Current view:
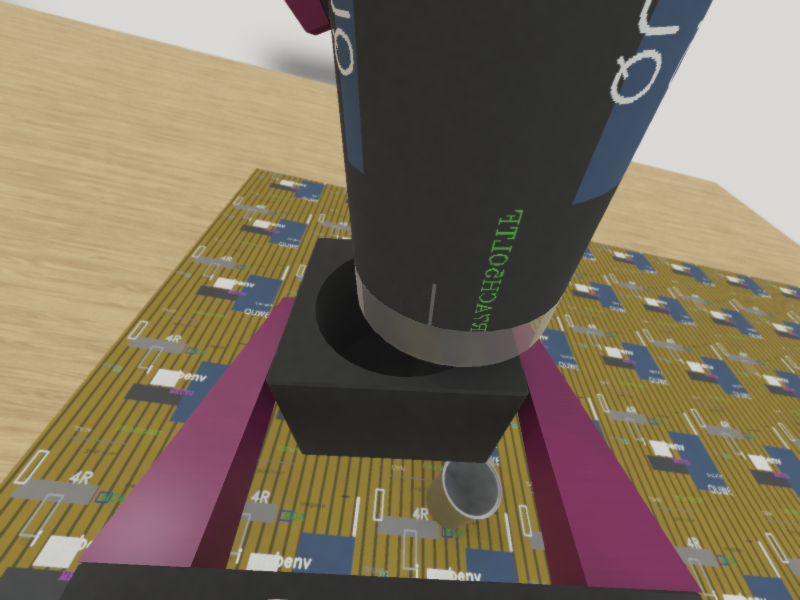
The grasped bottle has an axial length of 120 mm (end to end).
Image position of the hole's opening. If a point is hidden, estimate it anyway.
(404, 300)

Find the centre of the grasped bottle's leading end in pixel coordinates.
(451, 291)

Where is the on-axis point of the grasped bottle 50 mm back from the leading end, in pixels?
(480, 125)

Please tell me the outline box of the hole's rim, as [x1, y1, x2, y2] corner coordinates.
[315, 248, 493, 376]

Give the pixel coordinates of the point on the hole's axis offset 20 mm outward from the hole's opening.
(407, 254)

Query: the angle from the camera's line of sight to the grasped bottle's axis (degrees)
47 deg

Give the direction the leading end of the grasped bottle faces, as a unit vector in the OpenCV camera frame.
[-0.02, 0.71, 0.71]

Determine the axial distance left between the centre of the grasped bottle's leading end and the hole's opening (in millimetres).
8.5 mm

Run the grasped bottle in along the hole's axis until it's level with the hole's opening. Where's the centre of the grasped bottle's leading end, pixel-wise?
(447, 309)

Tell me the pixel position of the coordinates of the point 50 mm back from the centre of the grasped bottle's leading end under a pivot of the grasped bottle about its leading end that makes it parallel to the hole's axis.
(483, 126)

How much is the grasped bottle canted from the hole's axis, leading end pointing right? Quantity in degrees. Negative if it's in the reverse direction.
1

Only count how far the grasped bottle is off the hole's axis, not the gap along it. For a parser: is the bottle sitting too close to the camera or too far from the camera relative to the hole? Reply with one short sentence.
It is too close to the camera.

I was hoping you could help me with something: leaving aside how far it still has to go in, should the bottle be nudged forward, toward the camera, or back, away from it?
back

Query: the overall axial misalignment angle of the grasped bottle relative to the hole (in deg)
1 deg
